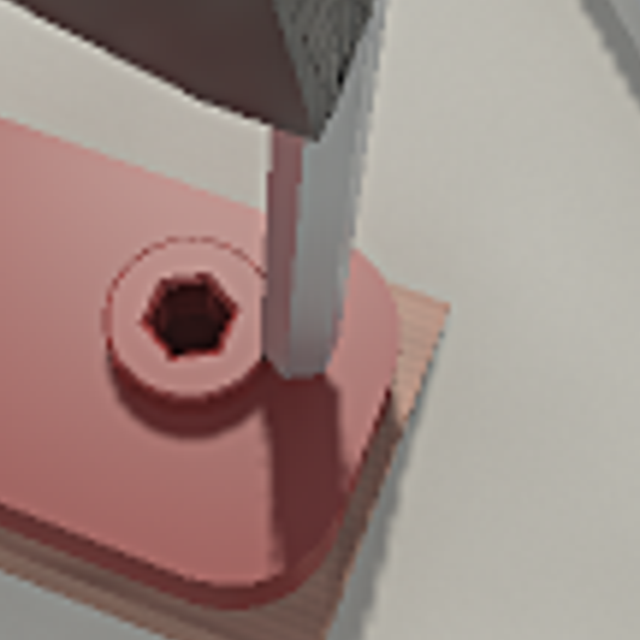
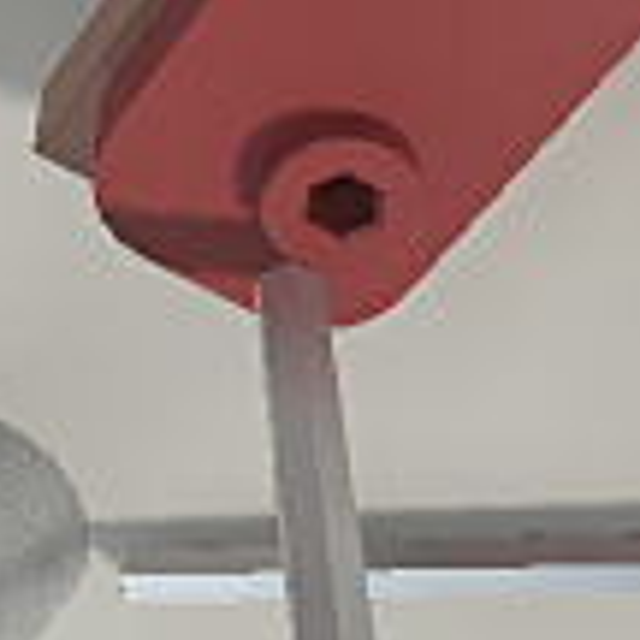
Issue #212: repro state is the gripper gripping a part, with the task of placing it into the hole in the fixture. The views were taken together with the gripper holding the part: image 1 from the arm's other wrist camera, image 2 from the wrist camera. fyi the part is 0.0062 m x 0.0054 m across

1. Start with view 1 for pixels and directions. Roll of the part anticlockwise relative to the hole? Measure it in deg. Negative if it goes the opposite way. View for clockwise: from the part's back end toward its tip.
0

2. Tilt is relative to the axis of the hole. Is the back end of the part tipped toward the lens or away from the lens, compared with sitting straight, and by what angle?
Away from the lens, 3°

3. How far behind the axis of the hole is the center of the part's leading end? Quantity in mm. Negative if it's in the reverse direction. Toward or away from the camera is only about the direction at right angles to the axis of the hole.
-2.9

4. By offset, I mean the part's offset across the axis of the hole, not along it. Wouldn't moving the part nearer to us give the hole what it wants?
No
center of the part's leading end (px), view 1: (299, 345)
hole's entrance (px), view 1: (190, 316)
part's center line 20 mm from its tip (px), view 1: (310, 229)
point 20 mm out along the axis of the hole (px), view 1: (178, 213)
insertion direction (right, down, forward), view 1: [0.05, 0.35, 0.94]
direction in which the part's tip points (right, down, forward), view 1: [0.03, 0.40, 0.91]
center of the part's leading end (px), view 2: (288, 286)
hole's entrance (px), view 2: (342, 209)
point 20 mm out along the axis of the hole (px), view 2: (355, 371)
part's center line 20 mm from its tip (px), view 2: (309, 458)
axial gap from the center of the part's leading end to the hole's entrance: 0.3 mm
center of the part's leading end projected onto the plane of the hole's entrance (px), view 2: (288, 284)
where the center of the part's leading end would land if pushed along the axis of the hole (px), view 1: (299, 347)
